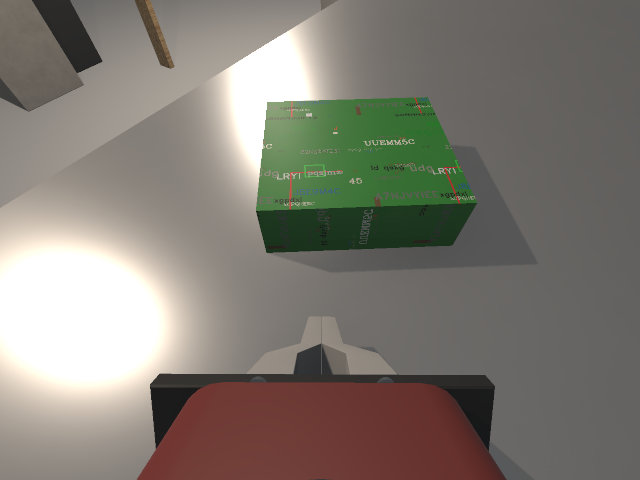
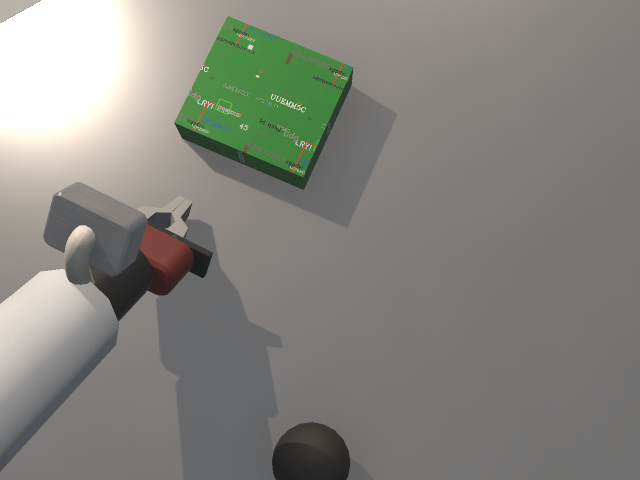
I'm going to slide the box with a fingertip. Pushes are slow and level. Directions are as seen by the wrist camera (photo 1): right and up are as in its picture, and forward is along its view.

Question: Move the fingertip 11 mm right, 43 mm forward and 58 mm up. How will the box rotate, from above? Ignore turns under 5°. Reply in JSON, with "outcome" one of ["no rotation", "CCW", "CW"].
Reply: {"outcome": "no rotation"}

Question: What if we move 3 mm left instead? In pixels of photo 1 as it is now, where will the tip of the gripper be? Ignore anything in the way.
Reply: (314, 332)

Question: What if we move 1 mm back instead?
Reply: (321, 333)

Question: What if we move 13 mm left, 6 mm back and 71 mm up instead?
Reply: (290, 167)
